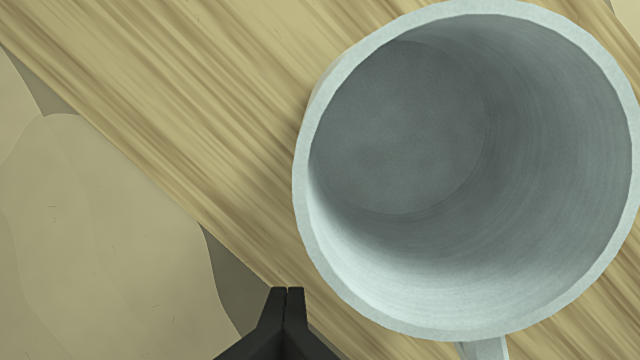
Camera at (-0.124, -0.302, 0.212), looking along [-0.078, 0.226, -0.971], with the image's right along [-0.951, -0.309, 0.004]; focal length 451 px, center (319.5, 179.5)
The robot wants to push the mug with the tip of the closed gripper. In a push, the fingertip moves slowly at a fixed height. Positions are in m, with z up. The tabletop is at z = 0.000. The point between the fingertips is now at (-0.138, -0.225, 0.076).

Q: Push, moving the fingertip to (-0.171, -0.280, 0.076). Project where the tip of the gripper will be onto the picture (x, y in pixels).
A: (438, 184)

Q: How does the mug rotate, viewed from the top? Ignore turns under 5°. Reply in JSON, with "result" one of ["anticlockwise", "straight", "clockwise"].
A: {"result": "straight"}

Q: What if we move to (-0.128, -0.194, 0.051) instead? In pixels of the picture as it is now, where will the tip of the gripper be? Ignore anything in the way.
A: (242, 334)

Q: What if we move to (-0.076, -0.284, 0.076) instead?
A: (141, 76)

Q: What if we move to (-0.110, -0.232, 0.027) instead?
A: (236, 216)
